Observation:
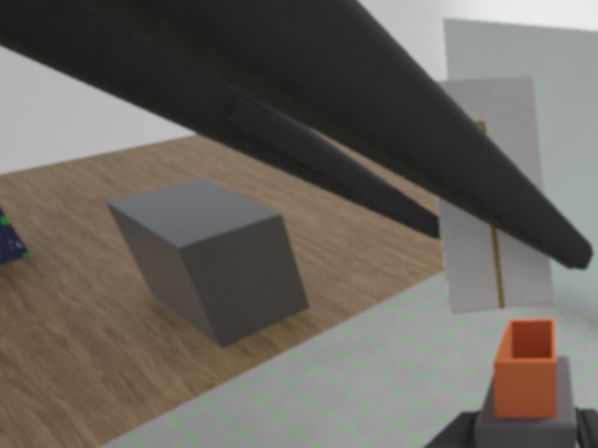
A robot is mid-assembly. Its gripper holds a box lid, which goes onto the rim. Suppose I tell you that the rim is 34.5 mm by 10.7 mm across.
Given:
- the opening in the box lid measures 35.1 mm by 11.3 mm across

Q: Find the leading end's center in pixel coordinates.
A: (492, 307)
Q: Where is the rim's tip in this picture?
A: (529, 336)
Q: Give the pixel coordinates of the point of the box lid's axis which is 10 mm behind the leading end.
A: (486, 252)
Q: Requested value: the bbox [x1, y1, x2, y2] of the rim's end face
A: [493, 318, 556, 362]
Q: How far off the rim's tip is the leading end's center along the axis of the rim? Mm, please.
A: 7.8 mm
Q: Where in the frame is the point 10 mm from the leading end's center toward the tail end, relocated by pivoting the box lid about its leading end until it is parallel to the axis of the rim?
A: (489, 252)
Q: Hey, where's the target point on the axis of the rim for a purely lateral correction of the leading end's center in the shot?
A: (528, 298)
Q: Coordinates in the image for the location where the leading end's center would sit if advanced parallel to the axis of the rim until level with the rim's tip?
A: (493, 348)
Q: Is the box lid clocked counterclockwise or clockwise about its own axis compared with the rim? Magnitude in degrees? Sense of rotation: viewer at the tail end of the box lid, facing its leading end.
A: 12.1° counterclockwise
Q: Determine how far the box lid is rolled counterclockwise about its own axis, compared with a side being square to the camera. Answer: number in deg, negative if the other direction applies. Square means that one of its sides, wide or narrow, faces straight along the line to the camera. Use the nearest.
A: 4.8
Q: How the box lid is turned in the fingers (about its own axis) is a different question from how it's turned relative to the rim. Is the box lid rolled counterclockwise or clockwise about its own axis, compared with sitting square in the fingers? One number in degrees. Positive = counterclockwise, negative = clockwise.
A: -27.3
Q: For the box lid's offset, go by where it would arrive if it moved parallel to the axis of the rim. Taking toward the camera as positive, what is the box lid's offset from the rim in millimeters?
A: 8.2 mm
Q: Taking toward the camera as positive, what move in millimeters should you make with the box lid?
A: -8.2 mm
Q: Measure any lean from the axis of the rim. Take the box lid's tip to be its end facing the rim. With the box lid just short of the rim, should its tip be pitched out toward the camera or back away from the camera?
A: Back away from the camera
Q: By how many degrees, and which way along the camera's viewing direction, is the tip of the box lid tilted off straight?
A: 10.0° toward the camera
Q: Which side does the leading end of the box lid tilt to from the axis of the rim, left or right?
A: right
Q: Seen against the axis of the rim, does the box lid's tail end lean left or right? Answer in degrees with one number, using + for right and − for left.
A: -4.1
